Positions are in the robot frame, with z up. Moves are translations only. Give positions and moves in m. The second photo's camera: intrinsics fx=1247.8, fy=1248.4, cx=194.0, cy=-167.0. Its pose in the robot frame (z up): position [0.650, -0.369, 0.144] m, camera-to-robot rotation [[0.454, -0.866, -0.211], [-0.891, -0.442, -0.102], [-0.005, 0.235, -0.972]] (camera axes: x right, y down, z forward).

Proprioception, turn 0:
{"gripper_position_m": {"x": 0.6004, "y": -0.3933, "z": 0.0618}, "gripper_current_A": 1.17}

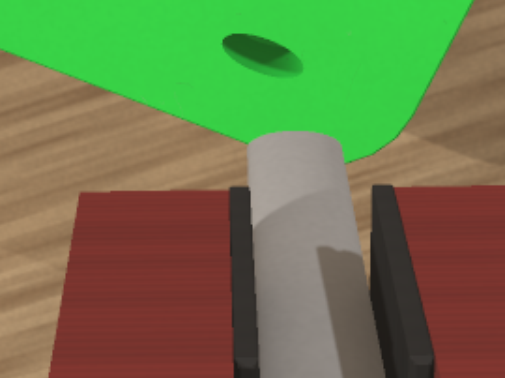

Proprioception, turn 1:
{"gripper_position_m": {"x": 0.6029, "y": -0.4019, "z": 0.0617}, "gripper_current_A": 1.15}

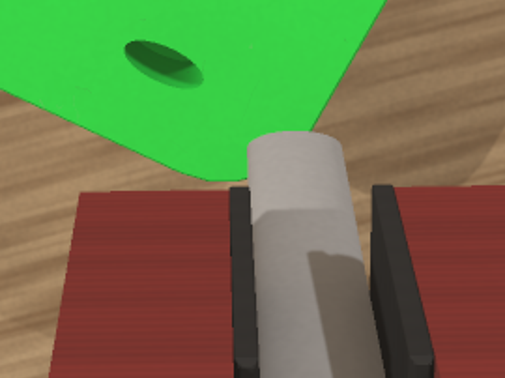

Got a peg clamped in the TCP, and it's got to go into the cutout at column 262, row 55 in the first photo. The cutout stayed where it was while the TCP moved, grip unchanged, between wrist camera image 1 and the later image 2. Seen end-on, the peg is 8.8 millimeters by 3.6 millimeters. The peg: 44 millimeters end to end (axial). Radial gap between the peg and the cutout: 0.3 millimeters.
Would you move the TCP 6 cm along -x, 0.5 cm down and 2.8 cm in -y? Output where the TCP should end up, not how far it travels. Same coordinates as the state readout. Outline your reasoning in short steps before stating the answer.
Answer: Now at {"x": 0.6029, "y": -0.4019, "z": 0.0617}
Move by {"x": -0.0600, "y": -0.0280, "z": -0.0050}
x: 0.6029 - 0.0600 = 0.5429
y: -0.4019 - 0.0280 = -0.4299
z: 0.0617 - 0.0050 = 0.0567
So: {"x": 0.5429, "y": -0.4299, "z": 0.0567}
